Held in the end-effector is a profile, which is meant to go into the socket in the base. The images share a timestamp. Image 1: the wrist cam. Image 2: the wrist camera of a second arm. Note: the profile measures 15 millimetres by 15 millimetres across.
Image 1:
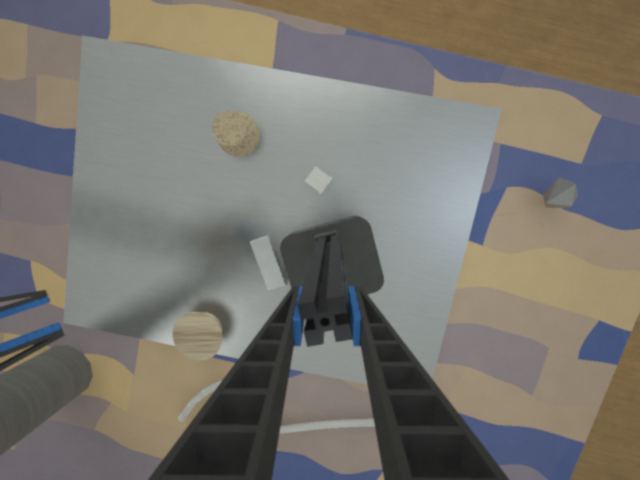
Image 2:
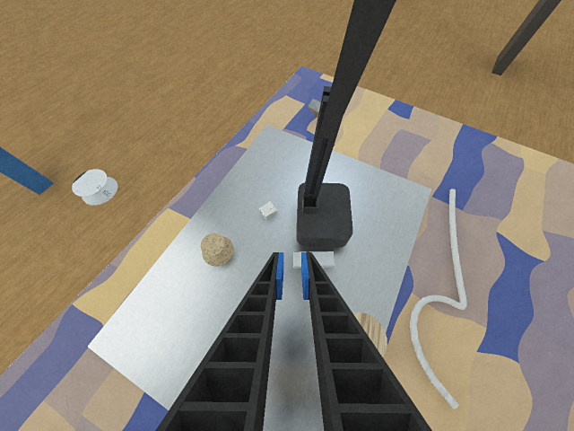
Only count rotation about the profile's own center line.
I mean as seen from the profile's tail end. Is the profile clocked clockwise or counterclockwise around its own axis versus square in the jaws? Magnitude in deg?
Counterclockwise, 11.2°

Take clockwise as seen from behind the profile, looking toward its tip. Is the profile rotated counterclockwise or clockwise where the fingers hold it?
Counterclockwise

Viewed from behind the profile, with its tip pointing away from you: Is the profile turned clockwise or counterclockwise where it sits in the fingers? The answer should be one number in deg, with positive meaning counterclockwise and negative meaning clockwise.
11.2
